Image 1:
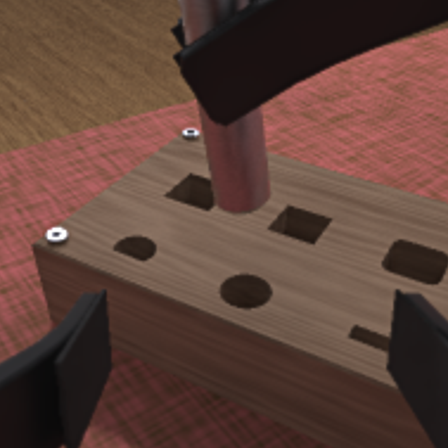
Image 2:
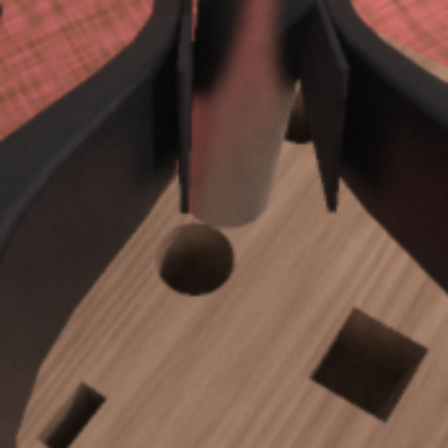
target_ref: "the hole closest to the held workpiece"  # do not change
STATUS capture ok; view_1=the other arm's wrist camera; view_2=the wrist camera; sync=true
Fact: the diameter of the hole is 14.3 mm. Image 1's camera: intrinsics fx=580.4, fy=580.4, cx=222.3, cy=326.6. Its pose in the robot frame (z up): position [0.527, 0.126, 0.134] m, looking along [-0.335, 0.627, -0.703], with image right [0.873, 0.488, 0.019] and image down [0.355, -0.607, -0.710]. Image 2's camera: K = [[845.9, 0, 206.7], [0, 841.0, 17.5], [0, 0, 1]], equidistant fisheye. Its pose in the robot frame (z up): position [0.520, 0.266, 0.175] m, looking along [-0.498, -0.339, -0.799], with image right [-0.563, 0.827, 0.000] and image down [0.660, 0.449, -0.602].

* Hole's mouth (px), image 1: [245, 290]
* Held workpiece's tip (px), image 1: [243, 203]
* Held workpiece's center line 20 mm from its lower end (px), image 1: [232, 124]
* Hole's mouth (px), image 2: [195, 258]
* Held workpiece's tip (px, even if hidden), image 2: [224, 197]
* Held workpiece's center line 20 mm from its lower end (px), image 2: [237, 116]
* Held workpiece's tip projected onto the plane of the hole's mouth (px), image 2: [221, 253]
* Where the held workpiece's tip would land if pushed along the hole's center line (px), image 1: [239, 279]

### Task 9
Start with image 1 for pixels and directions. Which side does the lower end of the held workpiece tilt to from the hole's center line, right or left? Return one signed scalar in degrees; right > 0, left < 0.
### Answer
10

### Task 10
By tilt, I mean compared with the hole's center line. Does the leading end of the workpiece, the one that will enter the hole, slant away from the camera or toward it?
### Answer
toward

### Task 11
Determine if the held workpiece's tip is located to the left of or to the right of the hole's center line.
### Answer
Left

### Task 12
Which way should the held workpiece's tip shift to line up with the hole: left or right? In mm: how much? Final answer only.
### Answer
2 mm right

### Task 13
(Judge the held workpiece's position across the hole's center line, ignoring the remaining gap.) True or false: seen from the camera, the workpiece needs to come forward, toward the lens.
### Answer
True

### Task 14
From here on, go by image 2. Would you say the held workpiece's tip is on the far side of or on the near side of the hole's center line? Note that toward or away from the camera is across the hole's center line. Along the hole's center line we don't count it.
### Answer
Far side
